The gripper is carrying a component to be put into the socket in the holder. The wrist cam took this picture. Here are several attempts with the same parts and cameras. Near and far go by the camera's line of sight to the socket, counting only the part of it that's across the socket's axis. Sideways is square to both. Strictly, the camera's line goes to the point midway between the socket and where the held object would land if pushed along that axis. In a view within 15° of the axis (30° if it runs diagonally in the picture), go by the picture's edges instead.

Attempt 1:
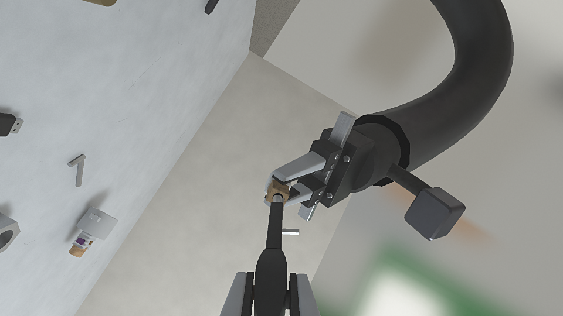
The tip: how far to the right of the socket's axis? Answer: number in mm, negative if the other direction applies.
0

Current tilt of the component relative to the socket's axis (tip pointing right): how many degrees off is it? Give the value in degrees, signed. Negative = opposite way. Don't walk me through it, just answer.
2

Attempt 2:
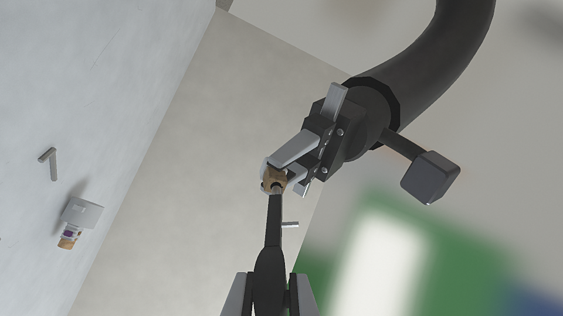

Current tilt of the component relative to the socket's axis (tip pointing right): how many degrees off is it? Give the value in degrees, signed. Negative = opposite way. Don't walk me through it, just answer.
6

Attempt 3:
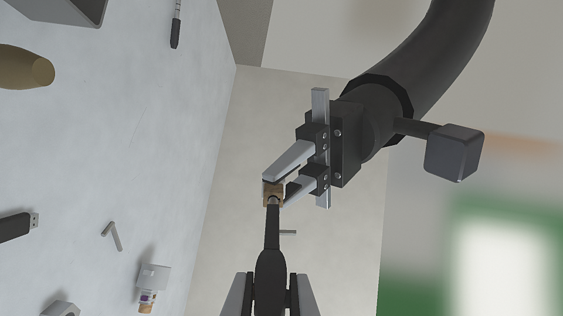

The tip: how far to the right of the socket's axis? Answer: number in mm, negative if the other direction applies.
0

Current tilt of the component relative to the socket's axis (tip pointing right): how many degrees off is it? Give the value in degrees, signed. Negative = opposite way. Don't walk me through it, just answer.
0

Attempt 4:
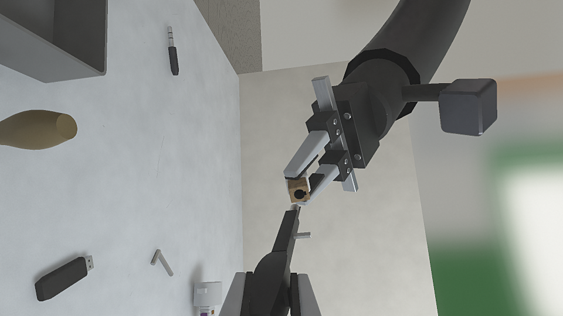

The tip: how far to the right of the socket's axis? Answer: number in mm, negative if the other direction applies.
-4

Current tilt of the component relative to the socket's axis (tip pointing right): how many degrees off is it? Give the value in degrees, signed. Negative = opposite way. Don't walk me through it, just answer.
9

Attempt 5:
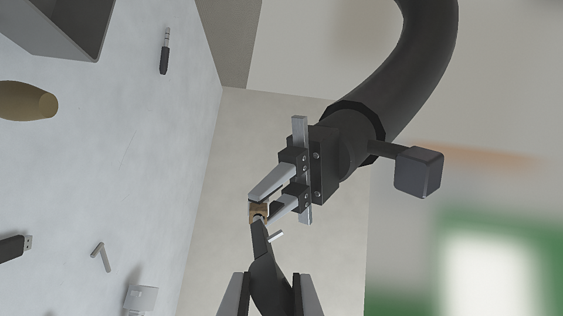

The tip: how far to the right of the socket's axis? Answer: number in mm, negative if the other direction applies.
0

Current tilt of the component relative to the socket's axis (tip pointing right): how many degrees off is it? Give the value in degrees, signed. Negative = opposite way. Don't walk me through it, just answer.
-5

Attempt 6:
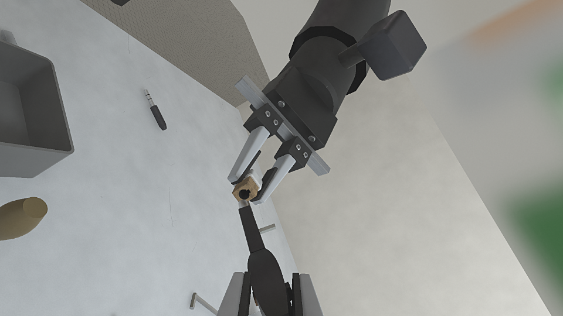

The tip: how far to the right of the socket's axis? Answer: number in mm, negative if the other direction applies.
1

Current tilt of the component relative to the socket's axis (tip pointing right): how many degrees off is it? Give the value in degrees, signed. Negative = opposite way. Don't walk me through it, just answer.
-16

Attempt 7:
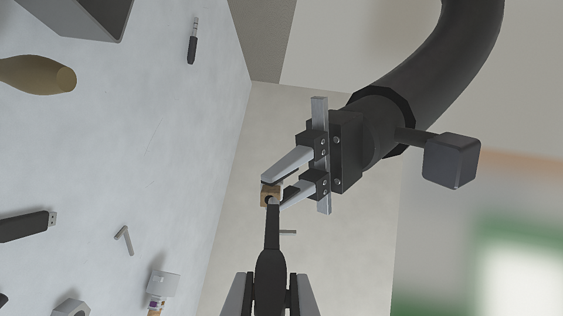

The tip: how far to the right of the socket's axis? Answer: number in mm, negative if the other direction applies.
2

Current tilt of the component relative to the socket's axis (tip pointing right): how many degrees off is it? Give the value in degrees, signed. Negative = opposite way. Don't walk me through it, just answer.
-4

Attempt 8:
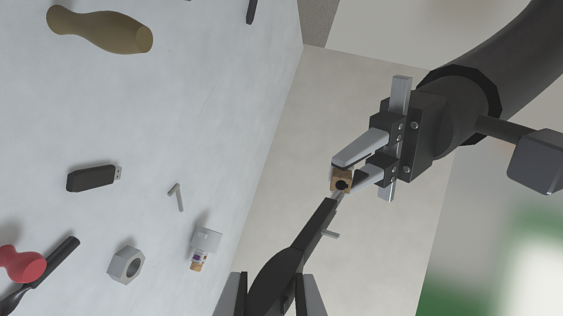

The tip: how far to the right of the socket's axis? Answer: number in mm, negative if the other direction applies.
-1

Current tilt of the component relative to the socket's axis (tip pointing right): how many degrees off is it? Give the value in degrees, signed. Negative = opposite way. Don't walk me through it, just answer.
17
